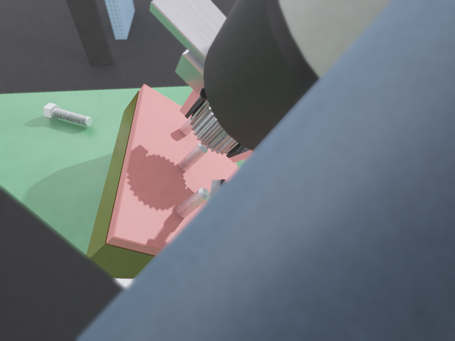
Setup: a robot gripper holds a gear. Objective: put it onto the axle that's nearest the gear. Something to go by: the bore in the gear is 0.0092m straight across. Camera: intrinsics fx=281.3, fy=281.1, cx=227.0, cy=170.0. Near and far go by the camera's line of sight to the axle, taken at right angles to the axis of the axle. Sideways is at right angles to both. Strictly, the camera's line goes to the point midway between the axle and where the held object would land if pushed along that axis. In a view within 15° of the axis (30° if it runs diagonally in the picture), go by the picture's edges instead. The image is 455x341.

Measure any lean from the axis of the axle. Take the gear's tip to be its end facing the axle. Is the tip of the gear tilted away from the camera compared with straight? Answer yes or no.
yes

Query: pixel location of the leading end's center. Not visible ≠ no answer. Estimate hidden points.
[212, 132]

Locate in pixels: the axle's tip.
[204, 146]

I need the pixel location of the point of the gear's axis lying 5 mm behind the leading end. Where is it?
[217, 127]

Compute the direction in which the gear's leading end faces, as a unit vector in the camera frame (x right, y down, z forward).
[-0.60, 0.49, 0.63]

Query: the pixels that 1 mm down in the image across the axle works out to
1.5

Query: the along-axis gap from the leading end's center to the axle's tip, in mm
11.6

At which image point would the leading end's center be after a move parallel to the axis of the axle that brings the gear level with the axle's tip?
[202, 142]
